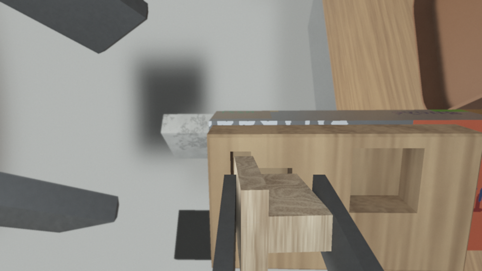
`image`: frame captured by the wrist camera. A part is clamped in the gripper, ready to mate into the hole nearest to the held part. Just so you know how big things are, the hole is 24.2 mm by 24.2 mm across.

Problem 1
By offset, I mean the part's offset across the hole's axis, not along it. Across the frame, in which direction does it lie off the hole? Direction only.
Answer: right

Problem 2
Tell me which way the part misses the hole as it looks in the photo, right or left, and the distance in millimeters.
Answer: Right, 1.5 millimeters

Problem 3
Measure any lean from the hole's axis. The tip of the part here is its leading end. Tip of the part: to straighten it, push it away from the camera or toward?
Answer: Toward

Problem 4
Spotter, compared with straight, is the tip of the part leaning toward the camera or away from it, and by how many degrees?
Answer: Away from the camera, 4°

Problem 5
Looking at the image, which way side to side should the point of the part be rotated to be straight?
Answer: Right

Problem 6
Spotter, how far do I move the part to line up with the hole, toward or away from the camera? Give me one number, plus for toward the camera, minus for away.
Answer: -1.4 mm
